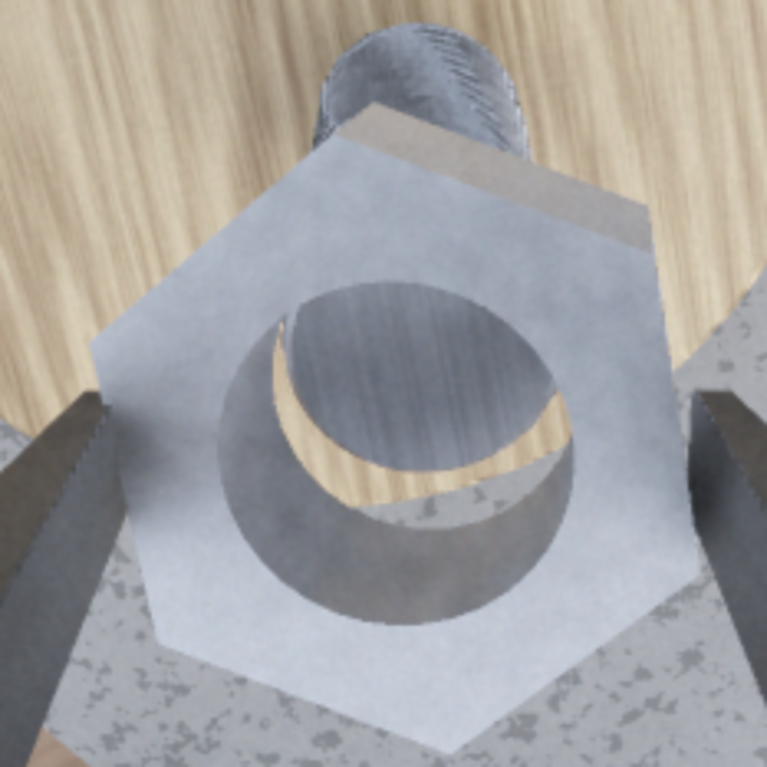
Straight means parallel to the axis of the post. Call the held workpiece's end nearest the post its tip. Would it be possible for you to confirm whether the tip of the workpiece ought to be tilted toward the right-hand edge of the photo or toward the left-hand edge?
It ought to be tilted toward the left-hand edge.
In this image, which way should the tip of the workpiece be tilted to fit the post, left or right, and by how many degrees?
Left, 6 degrees
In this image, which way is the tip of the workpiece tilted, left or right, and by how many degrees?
Right, 6 degrees
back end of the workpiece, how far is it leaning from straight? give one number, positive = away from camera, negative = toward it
-10°
